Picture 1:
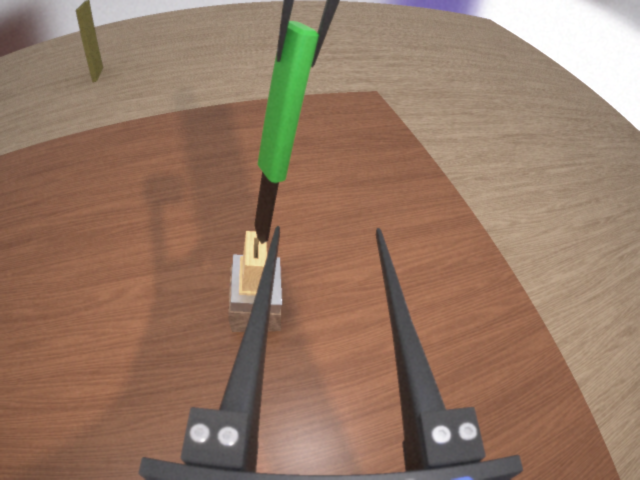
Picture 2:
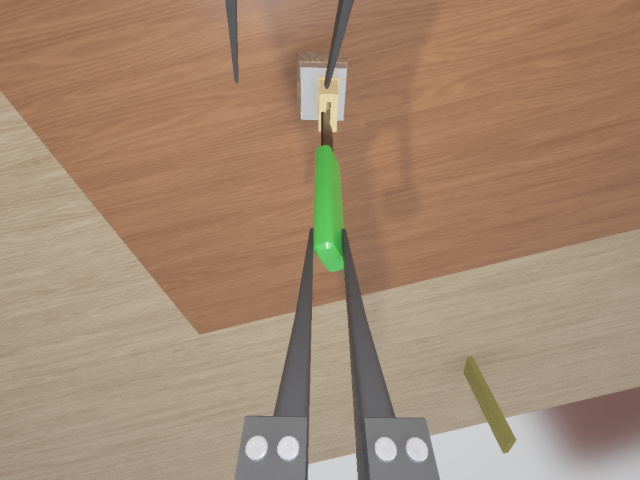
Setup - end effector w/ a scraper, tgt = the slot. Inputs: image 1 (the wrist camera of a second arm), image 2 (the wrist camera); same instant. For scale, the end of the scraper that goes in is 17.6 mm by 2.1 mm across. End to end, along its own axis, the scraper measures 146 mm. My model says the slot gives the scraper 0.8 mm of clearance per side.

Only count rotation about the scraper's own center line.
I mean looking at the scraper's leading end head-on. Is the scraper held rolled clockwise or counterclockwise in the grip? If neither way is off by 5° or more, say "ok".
clockwise
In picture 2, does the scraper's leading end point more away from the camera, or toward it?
away
